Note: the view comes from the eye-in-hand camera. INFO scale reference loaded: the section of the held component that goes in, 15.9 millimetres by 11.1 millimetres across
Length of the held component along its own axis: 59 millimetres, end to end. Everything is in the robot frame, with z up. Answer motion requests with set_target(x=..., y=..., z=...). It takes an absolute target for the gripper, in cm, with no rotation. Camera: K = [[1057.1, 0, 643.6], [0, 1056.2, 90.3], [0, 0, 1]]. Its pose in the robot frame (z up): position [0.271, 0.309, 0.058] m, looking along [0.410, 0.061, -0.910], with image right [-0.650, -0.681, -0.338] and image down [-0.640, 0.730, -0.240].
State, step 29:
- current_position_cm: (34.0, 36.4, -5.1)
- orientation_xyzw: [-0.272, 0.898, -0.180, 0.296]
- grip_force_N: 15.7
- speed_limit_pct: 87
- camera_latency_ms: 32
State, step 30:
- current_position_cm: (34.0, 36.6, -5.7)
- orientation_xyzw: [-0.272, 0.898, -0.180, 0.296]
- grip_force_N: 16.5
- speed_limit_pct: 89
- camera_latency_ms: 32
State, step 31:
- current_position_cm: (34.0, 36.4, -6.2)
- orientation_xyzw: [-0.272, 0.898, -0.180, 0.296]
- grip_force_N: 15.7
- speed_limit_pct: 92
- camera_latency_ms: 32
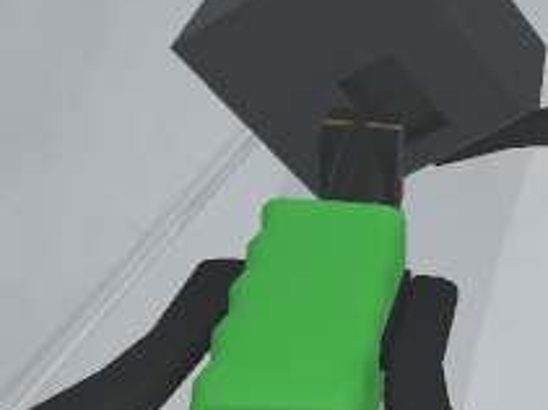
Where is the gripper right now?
(34.0, 36.4, -6.2)

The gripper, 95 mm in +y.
set_target(x=34.0, y=45.9, z=-6.2)
